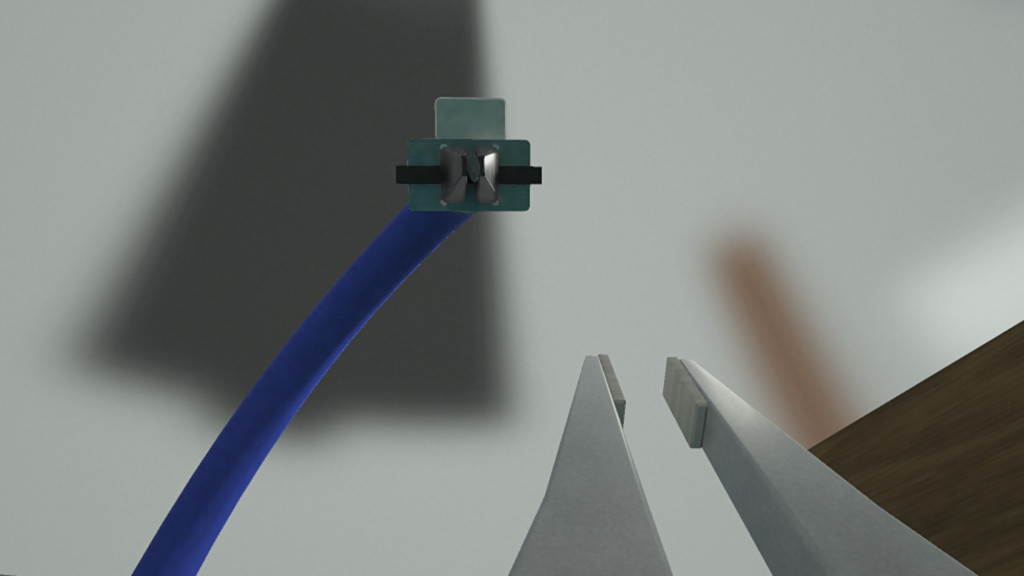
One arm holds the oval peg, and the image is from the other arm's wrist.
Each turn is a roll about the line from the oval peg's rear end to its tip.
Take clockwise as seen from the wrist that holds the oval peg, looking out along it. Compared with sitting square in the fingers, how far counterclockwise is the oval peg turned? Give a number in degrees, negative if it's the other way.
-16.2
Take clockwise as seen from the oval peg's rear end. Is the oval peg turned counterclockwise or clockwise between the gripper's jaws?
Clockwise
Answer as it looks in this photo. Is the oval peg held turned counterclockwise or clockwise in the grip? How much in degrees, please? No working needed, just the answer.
Counterclockwise, 16.2°
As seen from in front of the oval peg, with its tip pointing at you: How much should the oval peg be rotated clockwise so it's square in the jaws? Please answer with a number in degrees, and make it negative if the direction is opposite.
16.2
